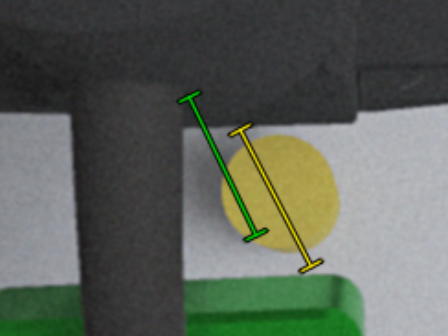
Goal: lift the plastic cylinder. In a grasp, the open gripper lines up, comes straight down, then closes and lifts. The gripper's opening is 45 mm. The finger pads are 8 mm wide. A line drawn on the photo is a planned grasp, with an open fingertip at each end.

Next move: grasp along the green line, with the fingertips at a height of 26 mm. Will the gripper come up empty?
Yes
